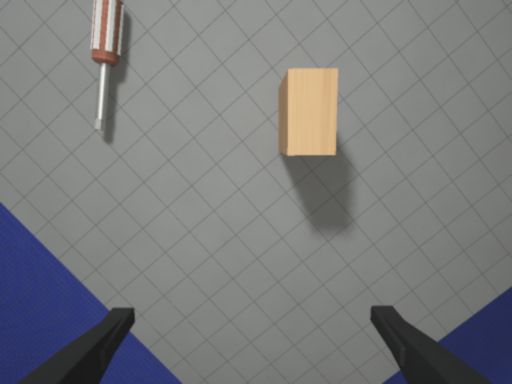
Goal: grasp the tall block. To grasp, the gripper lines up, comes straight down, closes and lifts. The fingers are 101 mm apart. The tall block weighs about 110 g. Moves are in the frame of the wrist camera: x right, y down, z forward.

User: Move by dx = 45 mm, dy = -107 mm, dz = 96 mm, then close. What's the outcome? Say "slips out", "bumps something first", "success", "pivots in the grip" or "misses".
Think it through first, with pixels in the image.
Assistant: Open fingertips: (246, 115) and (387, 115)
Their height above the table: 85 mm
Way in: clear.
The fingers overlap it by 3 mm from their tips.
Width at the pads: 34 mm
Once gripped, the pads press on it head-on.
Weight: about 110 g
Center of mass: (303, 116), 2 mm horizontally from the middle of where it's gripped
The pads can hold that.
Answer: success

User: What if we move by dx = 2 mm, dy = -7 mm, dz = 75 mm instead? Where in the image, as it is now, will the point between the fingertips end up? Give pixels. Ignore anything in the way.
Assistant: (257, 261)

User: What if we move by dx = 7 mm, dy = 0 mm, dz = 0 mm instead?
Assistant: (269, 313)

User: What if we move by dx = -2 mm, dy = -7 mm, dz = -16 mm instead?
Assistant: (247, 310)

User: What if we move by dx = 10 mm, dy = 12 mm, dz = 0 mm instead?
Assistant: (277, 340)

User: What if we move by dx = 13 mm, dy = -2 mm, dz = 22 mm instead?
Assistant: (279, 293)

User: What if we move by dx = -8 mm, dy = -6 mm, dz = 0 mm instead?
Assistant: (234, 300)

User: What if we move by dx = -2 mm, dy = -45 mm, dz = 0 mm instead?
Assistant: (247, 208)

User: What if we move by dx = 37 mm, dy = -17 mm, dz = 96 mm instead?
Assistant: (305, 241)
